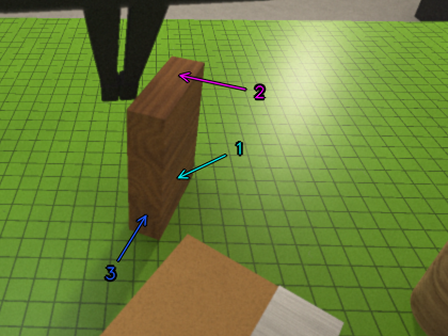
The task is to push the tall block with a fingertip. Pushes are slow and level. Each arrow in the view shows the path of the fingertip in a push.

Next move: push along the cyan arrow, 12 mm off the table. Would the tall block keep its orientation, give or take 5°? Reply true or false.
false
